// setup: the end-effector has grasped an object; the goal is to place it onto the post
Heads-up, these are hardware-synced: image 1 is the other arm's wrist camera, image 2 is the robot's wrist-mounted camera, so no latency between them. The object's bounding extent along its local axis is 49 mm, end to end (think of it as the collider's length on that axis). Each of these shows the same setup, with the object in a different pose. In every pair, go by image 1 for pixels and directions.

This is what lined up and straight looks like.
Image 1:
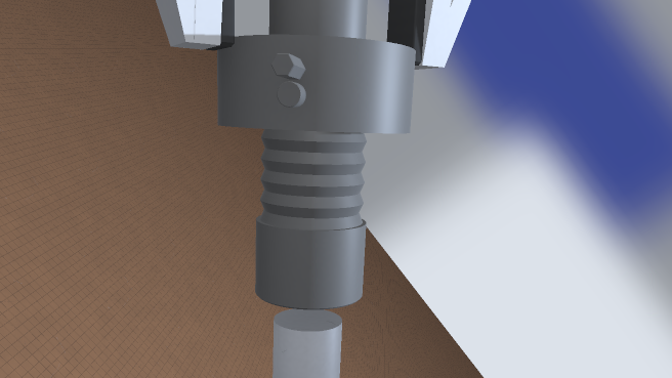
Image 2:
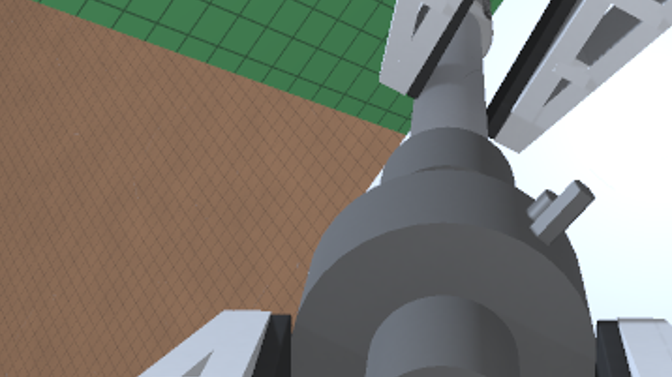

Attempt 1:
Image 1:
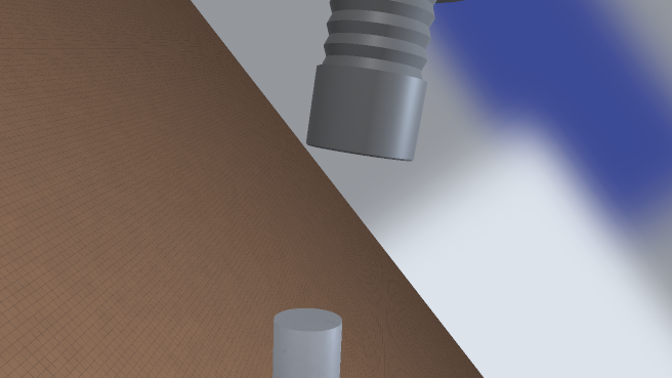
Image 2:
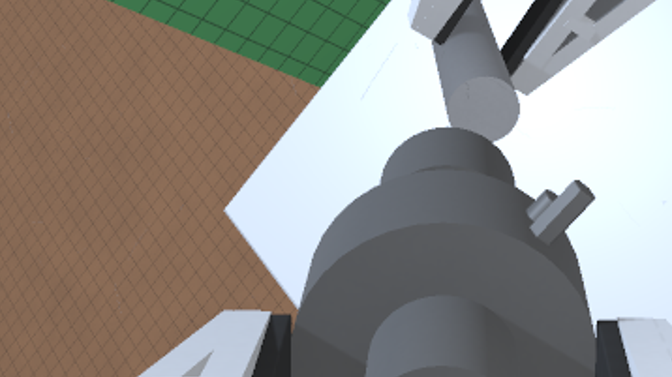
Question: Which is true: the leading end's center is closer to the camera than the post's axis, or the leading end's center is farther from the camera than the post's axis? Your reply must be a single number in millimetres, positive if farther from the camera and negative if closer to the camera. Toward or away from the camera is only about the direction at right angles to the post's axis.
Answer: 3.6

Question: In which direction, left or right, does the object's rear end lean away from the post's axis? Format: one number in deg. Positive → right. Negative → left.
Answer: 6

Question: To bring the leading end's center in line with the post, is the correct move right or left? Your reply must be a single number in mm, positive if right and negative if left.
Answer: -7.2

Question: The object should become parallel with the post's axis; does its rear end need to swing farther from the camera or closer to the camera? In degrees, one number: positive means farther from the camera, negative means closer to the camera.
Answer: -1

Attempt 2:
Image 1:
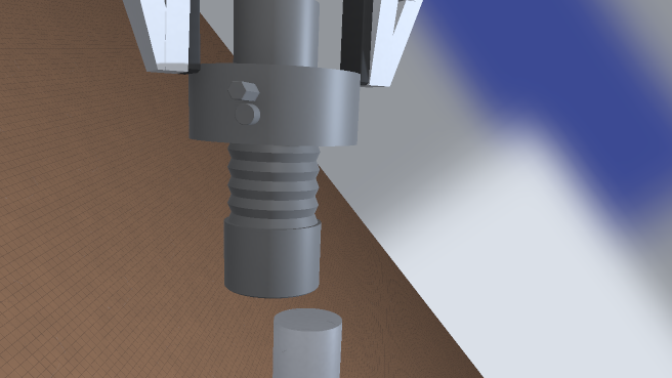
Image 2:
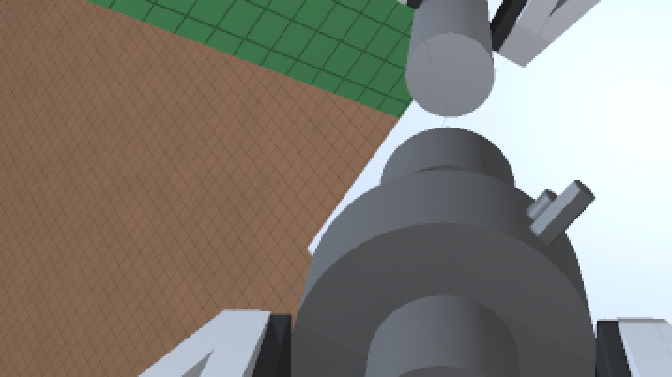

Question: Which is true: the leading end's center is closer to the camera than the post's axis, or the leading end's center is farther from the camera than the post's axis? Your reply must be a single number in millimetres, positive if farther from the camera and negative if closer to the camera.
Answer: 13.3

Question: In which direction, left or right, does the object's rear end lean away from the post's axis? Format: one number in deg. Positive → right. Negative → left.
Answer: 0

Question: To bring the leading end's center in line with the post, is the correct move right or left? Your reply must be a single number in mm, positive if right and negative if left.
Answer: 6.5

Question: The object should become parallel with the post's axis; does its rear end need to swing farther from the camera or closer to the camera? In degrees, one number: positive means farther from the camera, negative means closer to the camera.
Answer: 0

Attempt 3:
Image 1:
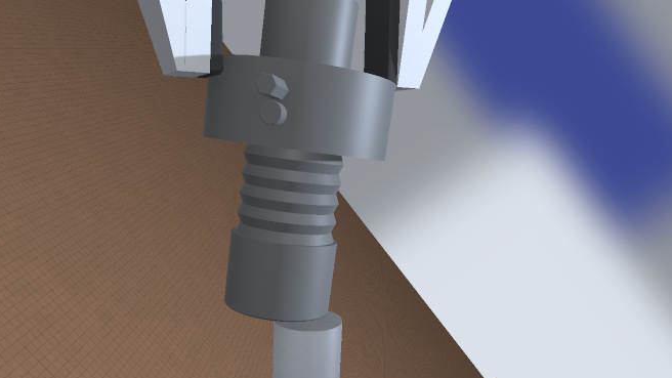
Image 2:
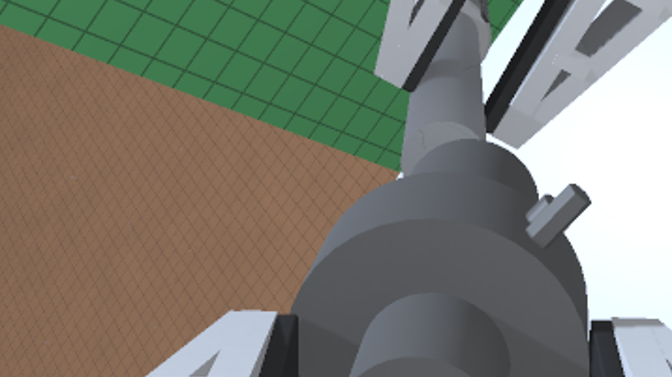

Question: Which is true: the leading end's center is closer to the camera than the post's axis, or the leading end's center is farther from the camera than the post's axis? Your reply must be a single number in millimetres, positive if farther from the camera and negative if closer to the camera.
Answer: 2.6

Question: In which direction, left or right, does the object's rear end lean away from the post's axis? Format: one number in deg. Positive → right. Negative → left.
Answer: 5

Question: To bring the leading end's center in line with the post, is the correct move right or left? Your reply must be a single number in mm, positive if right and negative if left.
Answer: 5.3

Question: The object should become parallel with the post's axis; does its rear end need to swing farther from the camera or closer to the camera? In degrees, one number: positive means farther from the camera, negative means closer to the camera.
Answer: -3

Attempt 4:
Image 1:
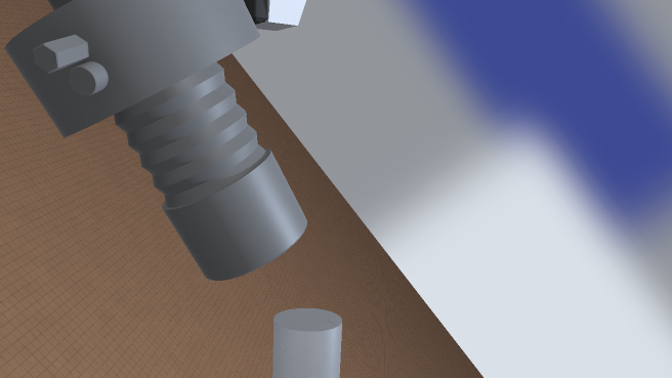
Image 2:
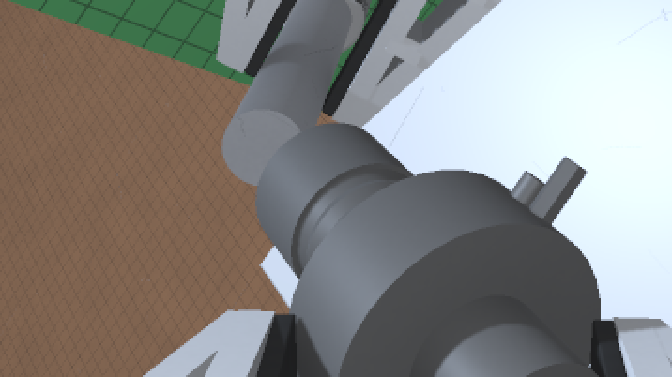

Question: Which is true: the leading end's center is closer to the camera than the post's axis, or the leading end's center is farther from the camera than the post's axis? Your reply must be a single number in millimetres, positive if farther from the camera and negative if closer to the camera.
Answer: -4.6

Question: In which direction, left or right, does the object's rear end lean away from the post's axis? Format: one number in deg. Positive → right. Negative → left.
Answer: -28

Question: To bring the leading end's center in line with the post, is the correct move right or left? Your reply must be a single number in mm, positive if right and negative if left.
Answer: 8.4

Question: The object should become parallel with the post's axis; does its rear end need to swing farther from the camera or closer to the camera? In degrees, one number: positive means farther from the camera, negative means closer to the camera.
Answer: 10
